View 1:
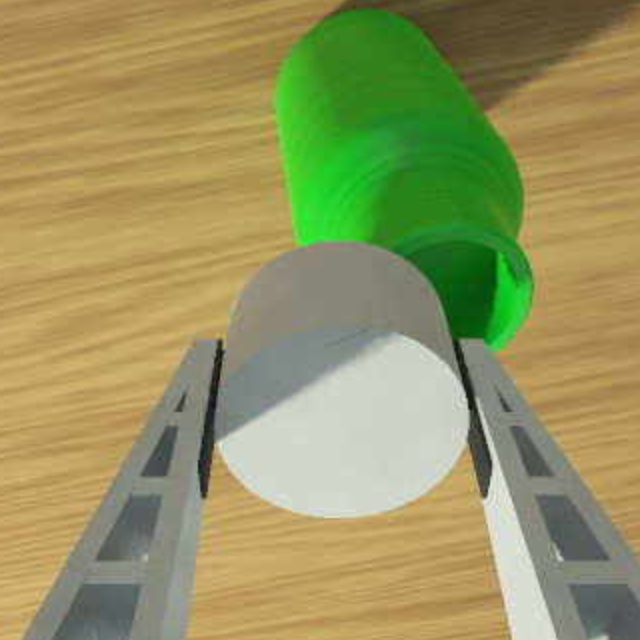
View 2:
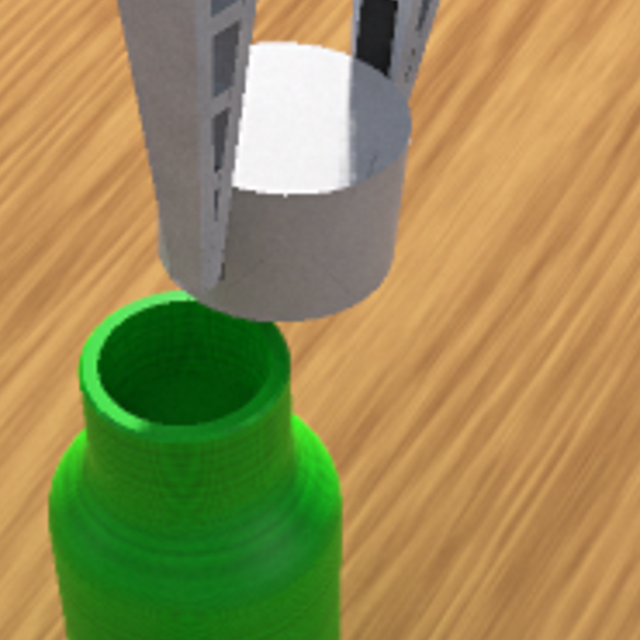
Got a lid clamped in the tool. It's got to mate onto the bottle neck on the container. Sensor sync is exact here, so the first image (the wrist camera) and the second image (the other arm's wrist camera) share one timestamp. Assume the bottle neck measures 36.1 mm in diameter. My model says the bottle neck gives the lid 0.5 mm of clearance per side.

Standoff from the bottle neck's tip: 10.4 mm
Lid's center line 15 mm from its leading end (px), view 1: (339, 387)
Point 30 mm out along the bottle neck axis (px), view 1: (485, 404)
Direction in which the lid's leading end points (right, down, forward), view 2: [-0.01, 0.65, 0.76]
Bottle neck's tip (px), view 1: (444, 306)
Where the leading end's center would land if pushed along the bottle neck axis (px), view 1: (330, 306)
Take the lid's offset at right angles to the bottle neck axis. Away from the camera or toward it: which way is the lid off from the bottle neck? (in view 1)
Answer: toward
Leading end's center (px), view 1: (336, 337)
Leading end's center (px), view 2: (275, 244)
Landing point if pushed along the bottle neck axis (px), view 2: (276, 289)
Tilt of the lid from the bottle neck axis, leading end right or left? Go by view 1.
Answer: Right
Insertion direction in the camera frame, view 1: [-0.09, -0.62, 0.78]
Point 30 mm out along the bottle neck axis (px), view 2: (174, 227)
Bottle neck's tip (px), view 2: (184, 361)
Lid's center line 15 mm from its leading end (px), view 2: (280, 172)
